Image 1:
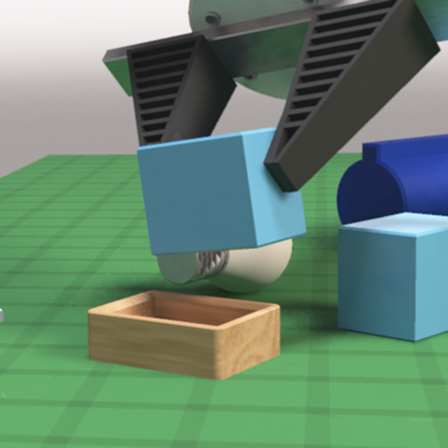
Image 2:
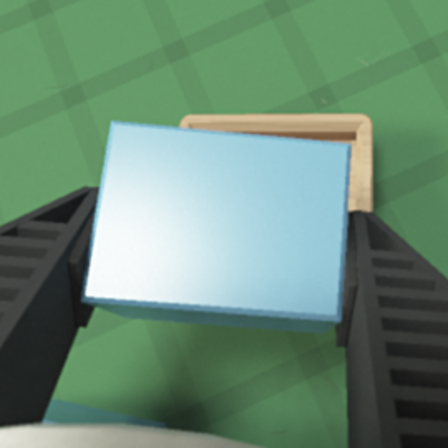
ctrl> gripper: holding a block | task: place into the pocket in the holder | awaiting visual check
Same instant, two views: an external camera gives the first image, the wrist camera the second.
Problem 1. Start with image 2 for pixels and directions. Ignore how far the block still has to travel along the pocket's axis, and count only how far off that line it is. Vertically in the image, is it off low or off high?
Low

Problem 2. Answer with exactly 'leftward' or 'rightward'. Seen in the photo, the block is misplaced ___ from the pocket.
leftward

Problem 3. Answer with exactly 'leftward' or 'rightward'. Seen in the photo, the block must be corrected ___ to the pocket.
rightward

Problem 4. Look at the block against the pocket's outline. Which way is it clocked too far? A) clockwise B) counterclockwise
A

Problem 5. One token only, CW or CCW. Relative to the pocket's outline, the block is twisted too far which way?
CW

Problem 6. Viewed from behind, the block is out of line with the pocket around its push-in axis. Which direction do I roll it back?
Counterclockwise

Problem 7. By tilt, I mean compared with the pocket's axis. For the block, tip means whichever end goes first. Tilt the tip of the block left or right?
Right

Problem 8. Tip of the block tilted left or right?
Left

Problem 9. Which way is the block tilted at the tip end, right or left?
Left
